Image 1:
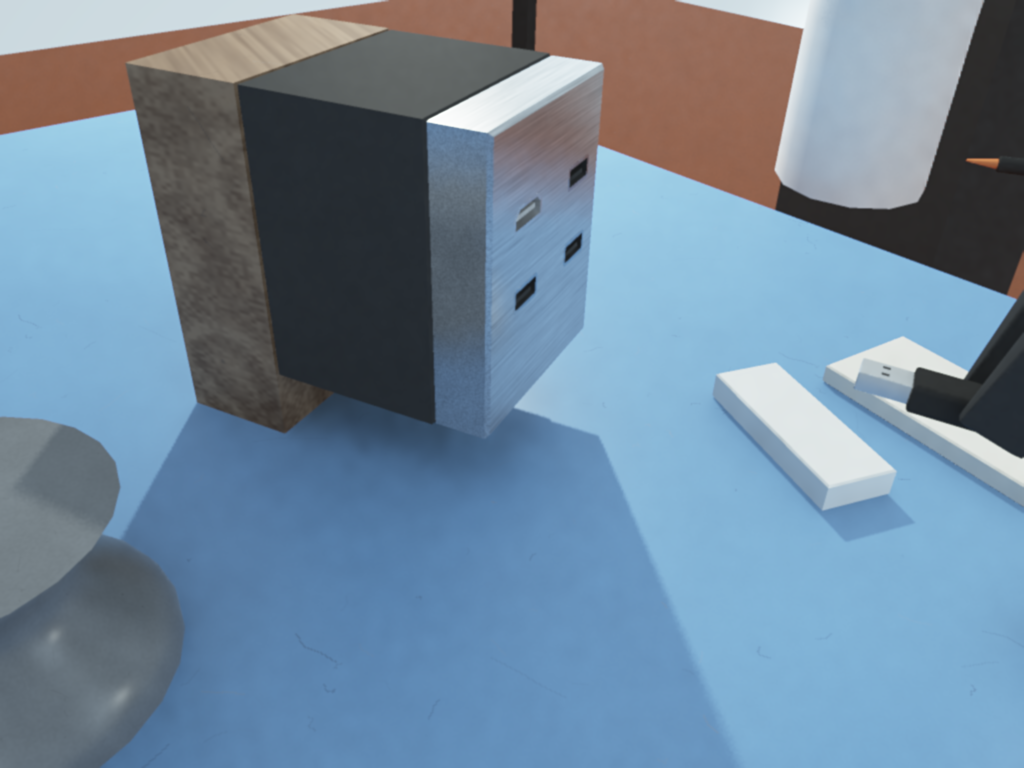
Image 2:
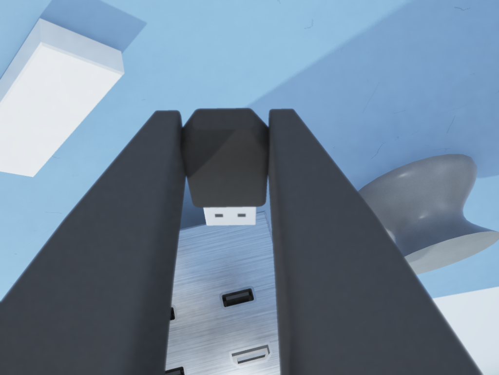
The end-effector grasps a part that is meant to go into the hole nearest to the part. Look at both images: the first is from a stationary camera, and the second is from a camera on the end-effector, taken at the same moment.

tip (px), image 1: (858, 372)
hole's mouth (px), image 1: (525, 293)
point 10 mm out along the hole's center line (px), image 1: (559, 301)
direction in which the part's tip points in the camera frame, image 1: [-0.89, -0.30, 0.33]
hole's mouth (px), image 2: (237, 297)
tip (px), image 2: (231, 217)
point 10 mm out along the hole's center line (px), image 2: (237, 291)
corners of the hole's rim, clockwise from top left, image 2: (221, 295), (251, 287), (254, 300), (224, 307)
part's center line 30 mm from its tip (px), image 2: (225, 149)
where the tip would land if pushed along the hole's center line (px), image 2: (235, 300)
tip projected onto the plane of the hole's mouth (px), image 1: (527, 289)
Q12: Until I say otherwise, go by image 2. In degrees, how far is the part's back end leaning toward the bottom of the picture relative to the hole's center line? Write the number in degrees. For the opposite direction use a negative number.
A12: -2
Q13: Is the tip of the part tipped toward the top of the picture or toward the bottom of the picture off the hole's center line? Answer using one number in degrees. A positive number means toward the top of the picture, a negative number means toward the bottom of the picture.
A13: -2
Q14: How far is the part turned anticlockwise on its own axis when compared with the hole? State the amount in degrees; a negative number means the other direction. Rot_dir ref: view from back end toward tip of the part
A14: -13
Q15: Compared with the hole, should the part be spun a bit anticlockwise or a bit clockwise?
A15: anticlockwise
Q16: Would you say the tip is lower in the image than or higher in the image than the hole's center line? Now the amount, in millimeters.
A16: lower, 1.1 mm
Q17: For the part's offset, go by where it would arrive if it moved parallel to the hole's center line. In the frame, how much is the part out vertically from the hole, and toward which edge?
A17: 1.1 mm, toward the bottom edge
